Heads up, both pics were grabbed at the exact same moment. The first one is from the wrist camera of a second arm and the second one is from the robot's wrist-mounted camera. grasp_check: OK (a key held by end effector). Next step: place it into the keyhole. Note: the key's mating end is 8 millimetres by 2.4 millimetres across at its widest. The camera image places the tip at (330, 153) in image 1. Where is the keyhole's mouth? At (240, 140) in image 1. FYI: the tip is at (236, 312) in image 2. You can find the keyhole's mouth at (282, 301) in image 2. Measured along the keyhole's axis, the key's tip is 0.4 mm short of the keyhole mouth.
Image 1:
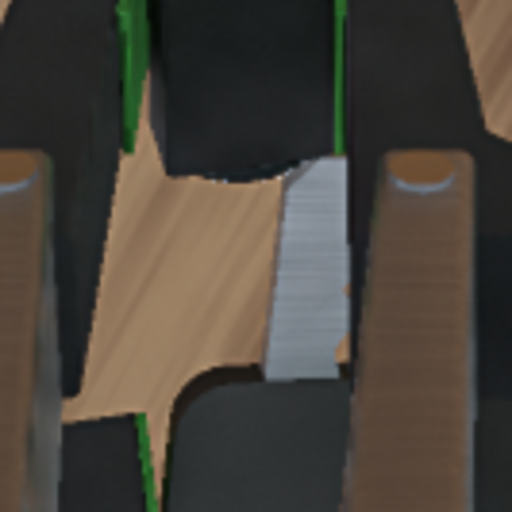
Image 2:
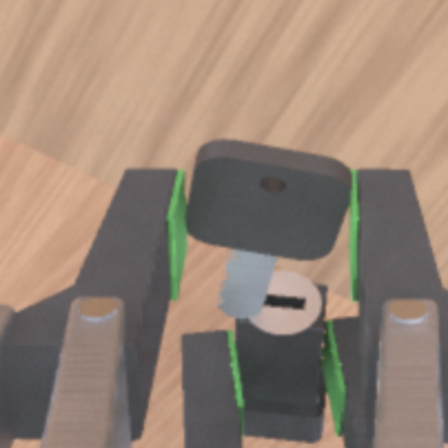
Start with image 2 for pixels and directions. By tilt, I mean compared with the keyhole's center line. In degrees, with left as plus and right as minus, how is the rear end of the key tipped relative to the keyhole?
-8°

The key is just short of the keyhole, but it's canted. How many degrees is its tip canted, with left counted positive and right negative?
+8°

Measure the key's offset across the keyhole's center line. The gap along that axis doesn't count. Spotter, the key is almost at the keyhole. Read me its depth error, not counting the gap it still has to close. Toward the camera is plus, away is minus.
+2.8 mm

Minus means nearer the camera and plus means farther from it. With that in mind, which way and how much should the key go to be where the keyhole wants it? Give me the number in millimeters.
+2.8 mm

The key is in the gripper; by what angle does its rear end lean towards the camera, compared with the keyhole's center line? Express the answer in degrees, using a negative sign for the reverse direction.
+8

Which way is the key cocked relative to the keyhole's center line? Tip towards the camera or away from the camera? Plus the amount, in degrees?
Away, 8°

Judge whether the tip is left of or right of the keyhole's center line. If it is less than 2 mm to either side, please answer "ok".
Left

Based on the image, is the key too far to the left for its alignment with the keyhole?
Yes

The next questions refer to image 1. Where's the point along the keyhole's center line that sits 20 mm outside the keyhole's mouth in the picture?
(243, 317)

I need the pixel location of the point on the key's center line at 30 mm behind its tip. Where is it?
(294, 441)

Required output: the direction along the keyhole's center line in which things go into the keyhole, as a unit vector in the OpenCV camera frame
[0.00, -0.93, -0.36]

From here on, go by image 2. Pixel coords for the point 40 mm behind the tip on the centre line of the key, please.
(271, 182)

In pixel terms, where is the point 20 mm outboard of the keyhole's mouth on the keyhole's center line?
(285, 228)

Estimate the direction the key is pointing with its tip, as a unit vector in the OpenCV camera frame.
[-0.16, 0.64, 0.75]

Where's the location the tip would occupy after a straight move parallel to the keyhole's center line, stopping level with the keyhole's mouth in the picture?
(236, 313)

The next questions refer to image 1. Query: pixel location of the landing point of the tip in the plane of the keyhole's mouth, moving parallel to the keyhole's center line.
(330, 149)

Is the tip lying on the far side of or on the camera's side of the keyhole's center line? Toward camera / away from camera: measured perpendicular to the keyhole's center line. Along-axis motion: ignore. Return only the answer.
Camera's side

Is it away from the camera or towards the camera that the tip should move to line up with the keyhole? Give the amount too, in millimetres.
Away, 1.7 mm
